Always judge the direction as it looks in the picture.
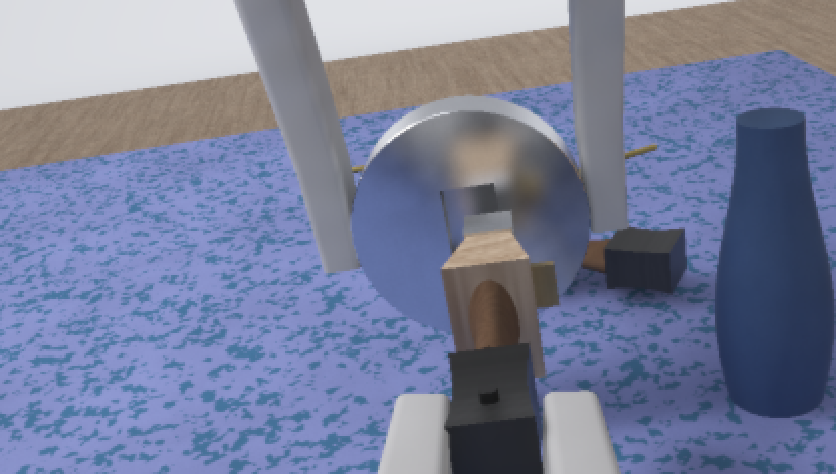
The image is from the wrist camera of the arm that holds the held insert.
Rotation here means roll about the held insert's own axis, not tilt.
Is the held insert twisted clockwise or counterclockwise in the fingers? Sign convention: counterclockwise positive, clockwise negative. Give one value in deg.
8
